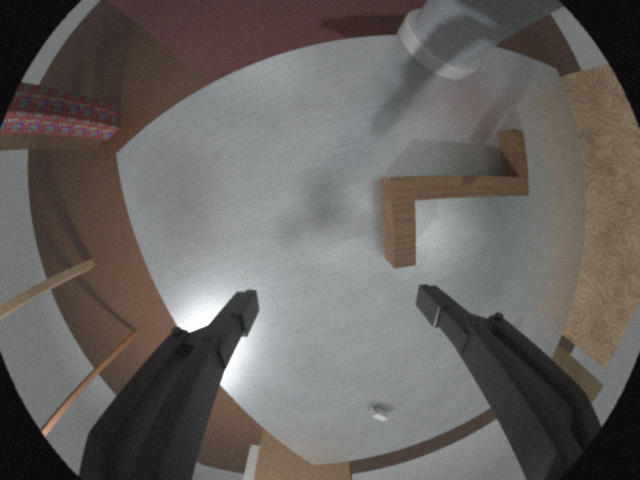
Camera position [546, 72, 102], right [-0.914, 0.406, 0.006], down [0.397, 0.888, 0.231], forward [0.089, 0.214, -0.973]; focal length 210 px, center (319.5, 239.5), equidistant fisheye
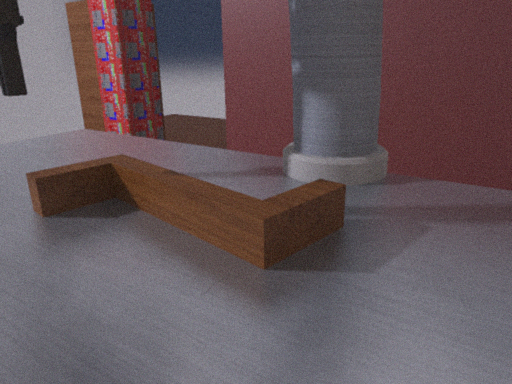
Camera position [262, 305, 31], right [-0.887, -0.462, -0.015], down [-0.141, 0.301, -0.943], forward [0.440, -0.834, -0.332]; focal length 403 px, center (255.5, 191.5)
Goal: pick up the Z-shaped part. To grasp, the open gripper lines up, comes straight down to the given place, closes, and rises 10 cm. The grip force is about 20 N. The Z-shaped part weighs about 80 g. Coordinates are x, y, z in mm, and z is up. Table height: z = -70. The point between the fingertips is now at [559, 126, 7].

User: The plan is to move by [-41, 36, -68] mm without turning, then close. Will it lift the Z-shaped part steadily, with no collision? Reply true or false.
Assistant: false
